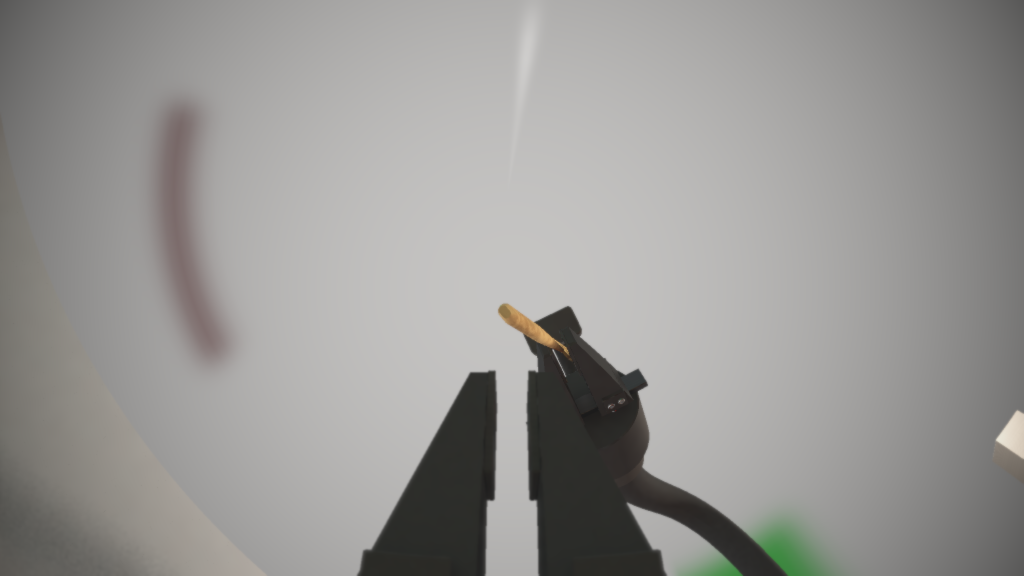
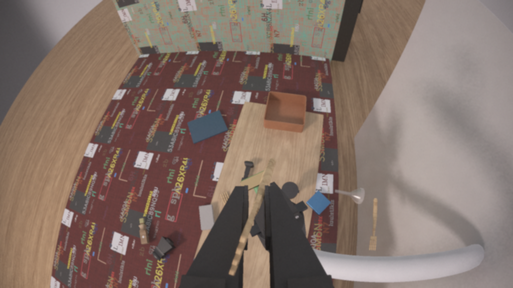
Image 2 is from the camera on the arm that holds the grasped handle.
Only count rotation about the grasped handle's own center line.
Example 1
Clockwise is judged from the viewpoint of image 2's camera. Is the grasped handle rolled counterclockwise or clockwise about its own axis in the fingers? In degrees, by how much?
clockwise, 16.1°
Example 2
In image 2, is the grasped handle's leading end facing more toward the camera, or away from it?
away
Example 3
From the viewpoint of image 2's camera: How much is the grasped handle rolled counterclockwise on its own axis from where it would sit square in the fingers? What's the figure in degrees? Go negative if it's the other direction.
-16.1
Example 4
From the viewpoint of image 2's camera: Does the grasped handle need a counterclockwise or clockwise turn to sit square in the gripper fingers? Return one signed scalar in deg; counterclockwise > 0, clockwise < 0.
16.1
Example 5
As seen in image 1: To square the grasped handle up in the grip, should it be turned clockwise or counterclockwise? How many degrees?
clockwise, 16.1°
